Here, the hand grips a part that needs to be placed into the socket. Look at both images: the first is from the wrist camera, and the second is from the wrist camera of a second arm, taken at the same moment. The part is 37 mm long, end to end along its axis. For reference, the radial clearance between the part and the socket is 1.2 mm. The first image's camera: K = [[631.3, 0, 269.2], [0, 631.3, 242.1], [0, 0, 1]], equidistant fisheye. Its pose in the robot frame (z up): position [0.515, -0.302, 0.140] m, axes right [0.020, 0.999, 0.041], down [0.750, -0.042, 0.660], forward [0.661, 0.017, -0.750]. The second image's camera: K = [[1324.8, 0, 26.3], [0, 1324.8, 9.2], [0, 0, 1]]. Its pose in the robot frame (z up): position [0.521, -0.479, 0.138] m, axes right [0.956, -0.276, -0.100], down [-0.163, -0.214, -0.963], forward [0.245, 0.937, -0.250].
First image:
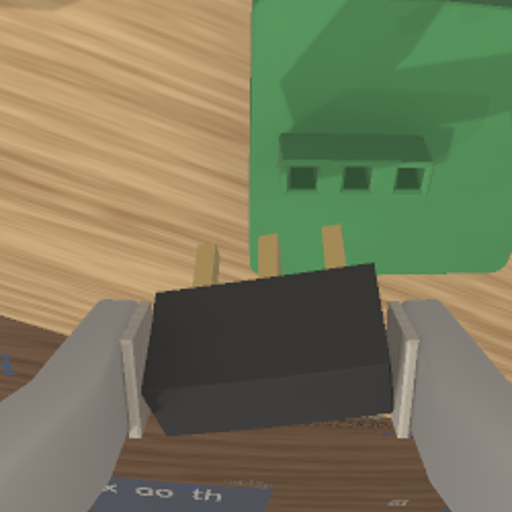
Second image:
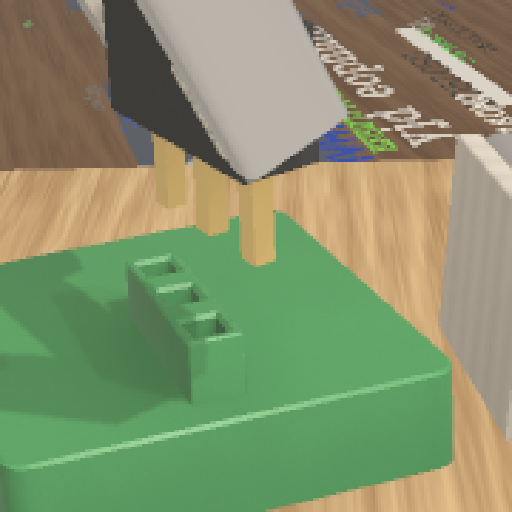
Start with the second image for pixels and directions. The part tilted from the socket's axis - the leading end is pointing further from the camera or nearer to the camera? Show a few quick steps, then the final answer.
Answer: If it were straight, the part would be seen about 66° from end-on
It's seen about 63° from end-on
Its tail end leans 66 - 63 = 3° nearer to the camera, so its leading end points further from the camera
=> Further
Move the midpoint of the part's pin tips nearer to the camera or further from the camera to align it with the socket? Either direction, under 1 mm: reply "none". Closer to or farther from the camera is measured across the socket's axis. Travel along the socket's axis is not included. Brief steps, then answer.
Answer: The second image: leading end at (213, 229), socket at (180, 294)
The first image: leading end at (269, 241), socket at (358, 180)
Let g be the gap along the axis, d the offset away from the second image's camera, and s the offset to the right in the second image
s ≈ 6.1 mm
In the second image it looks 9.6 mm out along the axis: 0.89 g + 0.46 d - 0.01 s = 9.6
In the first image it looks -19.2 mm across the axis (right is positive): 0.8 d - 0.6 s = -19.2
Solving: g = 20.9 mm, d = -19.4 mm
=> Further
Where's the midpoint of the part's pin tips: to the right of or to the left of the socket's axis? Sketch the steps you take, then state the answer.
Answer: Leading end at (213, 229), socket at (180, 294)
Gap along the axis ≈ 20.7 mm
Pushed straight in, it lands at (221, 348)
Its miss has a component of 36.9 px to the right
Scale that way ≈ 6.0 px/mm
Offset = 36.9 / 6.0 = 6.1 mm
=> Right
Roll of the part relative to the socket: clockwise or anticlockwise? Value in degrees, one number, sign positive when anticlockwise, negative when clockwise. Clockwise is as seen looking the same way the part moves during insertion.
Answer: 13
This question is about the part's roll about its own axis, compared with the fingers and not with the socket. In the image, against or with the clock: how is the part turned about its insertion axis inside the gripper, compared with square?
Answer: against the clock
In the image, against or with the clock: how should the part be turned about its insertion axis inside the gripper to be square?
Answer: with the clock
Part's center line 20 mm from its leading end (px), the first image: (269, 320)
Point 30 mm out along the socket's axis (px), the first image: (382, 276)
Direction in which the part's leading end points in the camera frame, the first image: [0.00, -0.66, 0.75]
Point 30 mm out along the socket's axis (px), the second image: (167, 133)
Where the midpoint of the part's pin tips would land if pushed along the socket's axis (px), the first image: (265, 178)
